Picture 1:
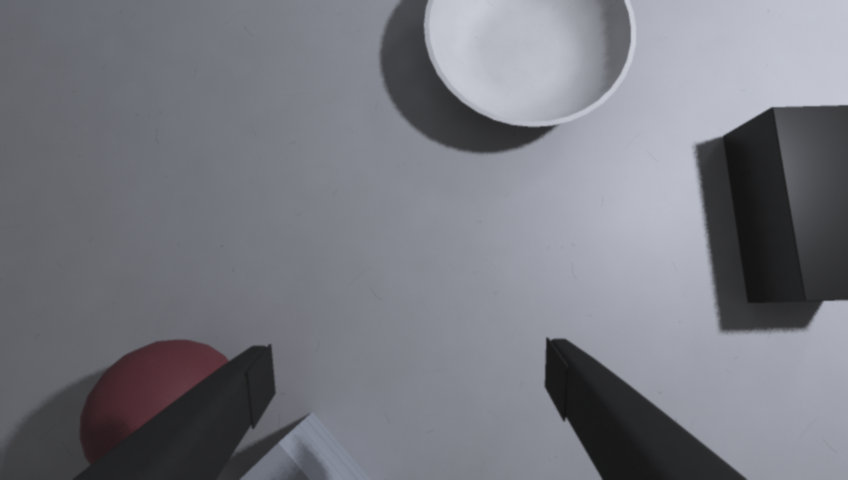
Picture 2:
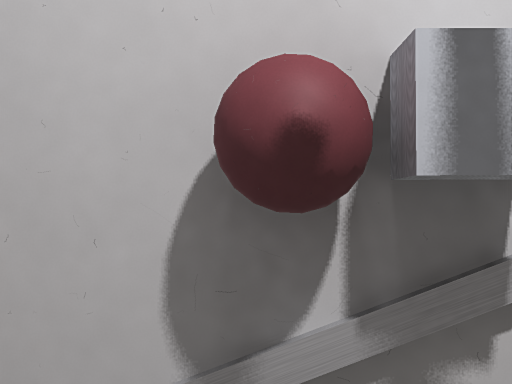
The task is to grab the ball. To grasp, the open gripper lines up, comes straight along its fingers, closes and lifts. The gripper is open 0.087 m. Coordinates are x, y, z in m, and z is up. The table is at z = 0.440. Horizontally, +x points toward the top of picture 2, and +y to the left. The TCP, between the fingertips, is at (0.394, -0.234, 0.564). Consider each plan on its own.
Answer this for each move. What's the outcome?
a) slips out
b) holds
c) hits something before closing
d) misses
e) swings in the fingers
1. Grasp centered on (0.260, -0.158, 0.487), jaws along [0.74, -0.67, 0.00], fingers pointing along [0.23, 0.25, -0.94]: c
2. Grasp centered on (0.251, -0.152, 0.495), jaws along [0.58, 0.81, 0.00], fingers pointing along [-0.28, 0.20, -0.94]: a
